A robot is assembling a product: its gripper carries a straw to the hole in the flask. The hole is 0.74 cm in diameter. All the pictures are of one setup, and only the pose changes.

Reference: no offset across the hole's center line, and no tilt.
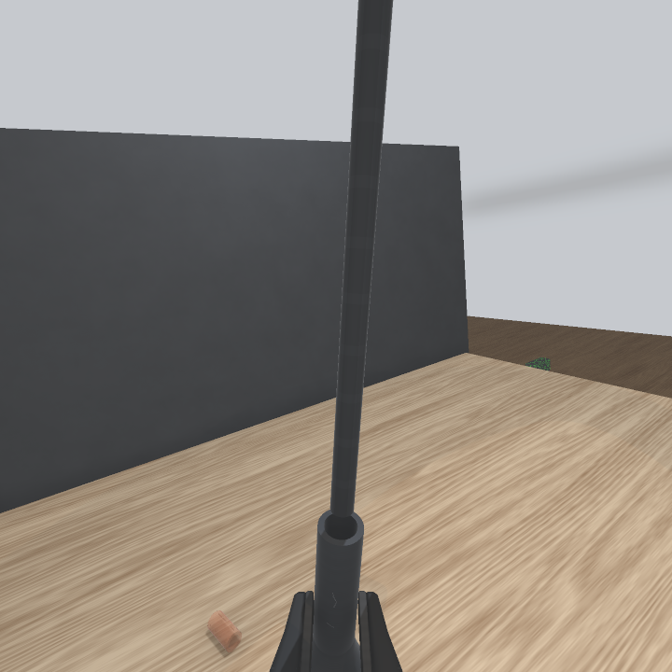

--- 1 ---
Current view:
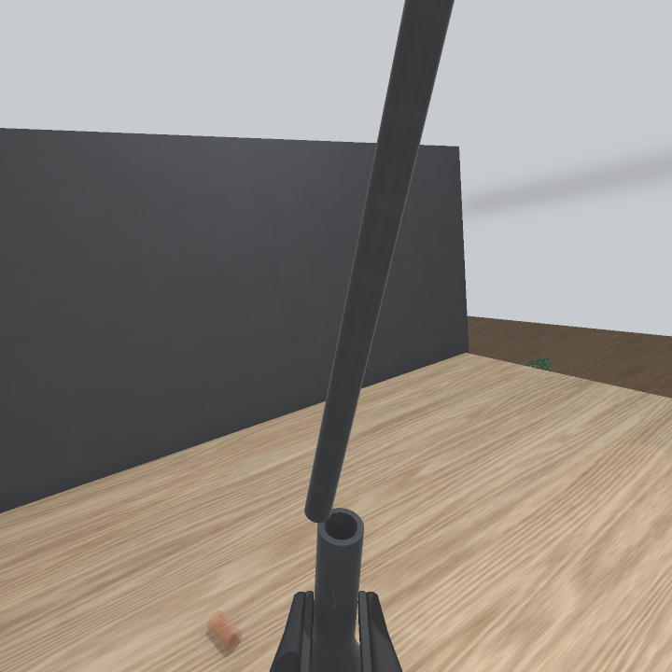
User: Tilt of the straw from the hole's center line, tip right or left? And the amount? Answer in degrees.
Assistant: 8° left
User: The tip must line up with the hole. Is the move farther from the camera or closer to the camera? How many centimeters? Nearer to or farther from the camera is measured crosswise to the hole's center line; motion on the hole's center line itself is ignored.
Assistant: 0.7 cm farther
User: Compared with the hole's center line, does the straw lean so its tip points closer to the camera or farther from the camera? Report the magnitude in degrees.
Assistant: 7° farther
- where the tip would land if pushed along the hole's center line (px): (315,552)
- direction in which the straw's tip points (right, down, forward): [-0.18, 0.91, 0.36]

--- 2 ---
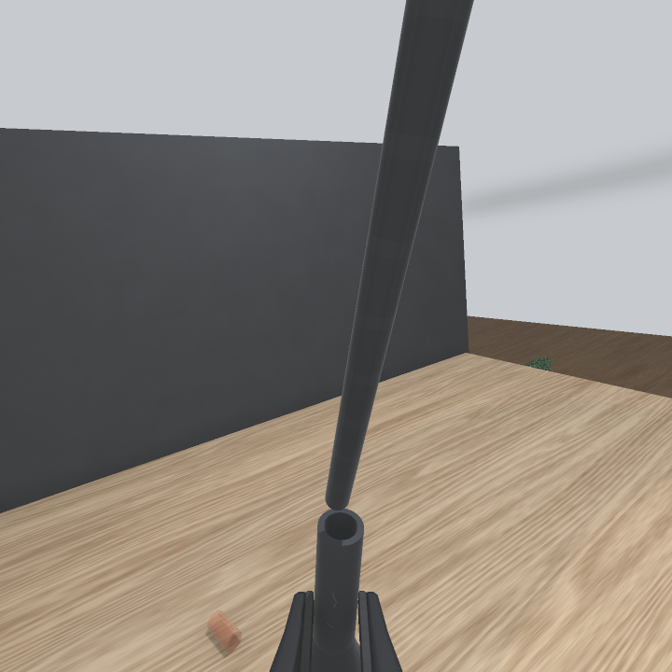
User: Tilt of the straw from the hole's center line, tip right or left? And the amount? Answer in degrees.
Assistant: 5° left
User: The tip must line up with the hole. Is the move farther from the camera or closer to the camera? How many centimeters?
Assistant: 0.1 cm farther
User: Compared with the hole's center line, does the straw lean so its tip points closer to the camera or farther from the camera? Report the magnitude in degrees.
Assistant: 21° farther
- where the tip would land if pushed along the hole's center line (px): (335,529)
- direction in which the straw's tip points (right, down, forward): [-0.11, 0.81, 0.58]

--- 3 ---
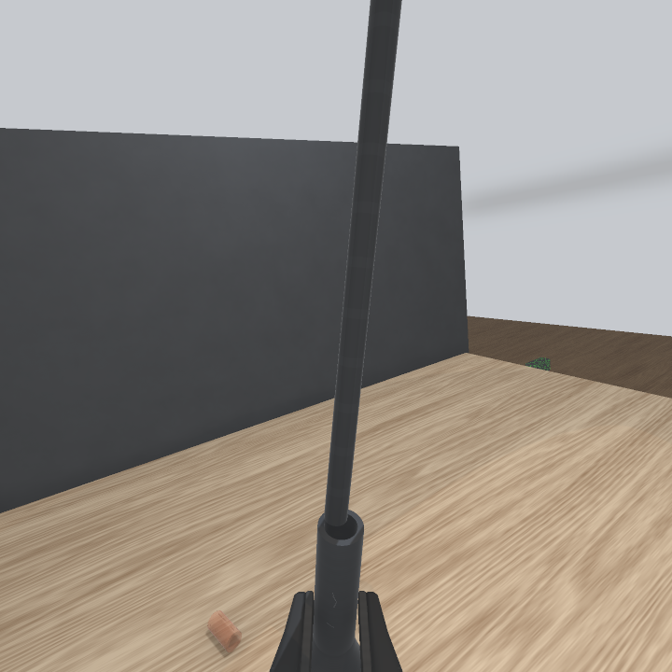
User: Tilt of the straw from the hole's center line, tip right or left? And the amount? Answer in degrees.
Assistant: 2° left
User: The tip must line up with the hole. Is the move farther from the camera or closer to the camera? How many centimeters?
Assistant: 0.1 cm closer
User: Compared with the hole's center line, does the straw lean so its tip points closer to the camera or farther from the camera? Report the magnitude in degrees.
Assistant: 3° closer
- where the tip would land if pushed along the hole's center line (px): (335,522)
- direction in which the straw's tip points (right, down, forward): [-0.09, 0.98, 0.19]

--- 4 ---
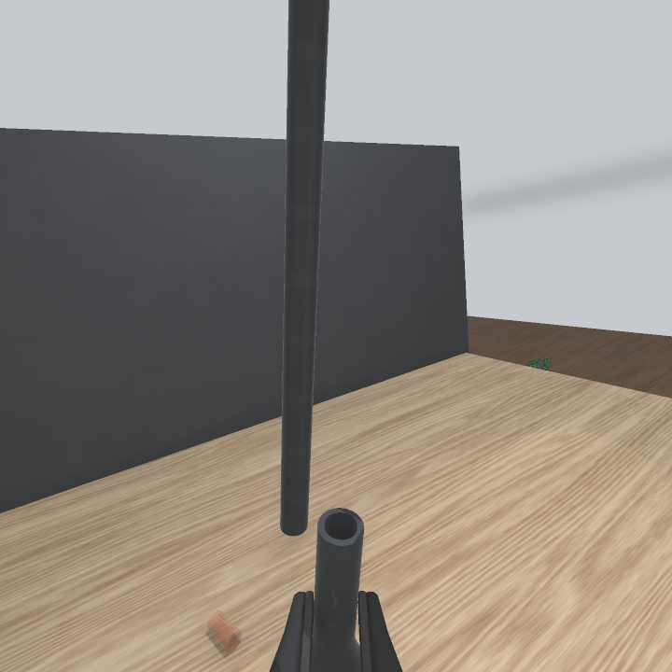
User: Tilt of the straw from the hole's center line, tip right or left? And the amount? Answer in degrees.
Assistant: 0°
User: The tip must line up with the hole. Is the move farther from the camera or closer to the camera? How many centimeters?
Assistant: 0.8 cm farther
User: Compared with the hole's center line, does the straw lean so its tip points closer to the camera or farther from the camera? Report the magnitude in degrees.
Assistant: 0°
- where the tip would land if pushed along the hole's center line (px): (293,558)
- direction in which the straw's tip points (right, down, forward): [-0.06, 0.97, 0.25]

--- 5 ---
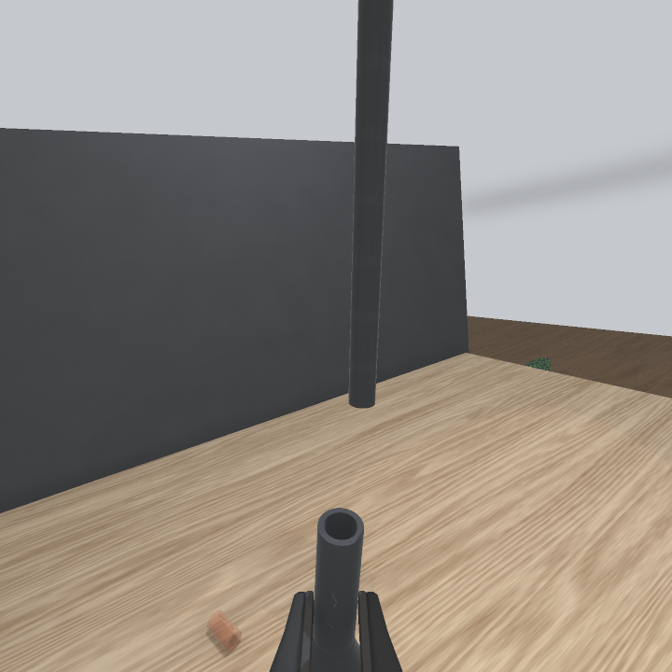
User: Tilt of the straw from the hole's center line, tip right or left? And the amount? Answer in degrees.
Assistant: 2° right
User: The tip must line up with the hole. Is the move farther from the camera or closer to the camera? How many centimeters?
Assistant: 0.1 cm farther
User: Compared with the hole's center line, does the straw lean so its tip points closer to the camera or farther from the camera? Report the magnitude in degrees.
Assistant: 0°
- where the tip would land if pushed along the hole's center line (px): (352,530)
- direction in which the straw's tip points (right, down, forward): [-0.01, 0.97, 0.24]

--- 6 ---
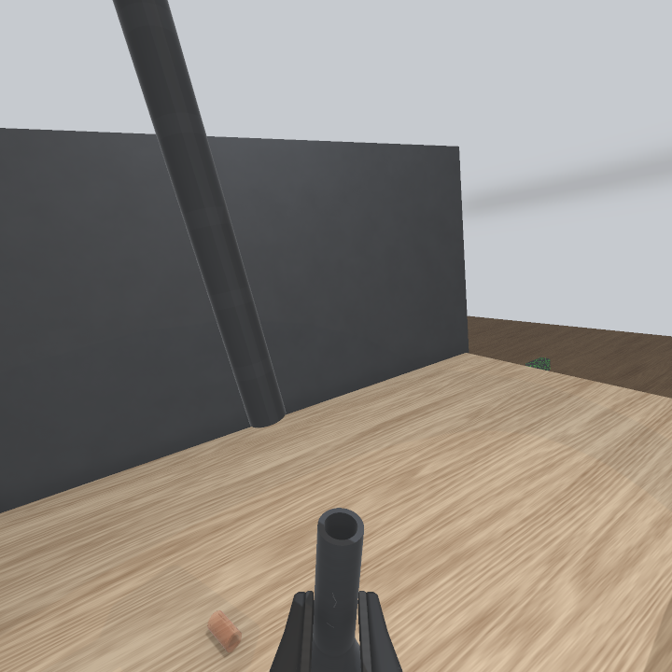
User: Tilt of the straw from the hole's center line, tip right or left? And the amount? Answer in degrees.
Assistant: 15° right
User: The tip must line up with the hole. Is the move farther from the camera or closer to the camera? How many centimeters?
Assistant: 1.7 cm farther
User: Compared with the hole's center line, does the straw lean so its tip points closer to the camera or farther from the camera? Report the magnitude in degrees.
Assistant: 1° farther
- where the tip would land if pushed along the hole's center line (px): (267,607)
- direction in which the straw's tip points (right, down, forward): [0.21, 0.94, 0.26]

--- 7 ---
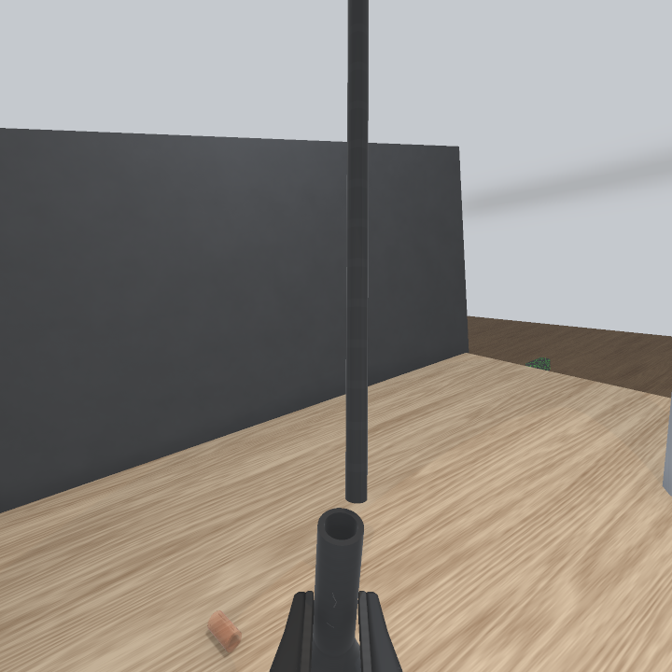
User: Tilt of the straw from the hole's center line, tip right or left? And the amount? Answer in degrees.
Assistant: 4° right
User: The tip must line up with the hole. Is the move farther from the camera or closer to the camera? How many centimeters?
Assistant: 0.6 cm closer
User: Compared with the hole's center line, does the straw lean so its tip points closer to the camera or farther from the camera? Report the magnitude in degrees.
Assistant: 16° closer
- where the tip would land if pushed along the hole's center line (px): (355,507)
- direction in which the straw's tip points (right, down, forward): [-0.01, 1.00, -0.04]
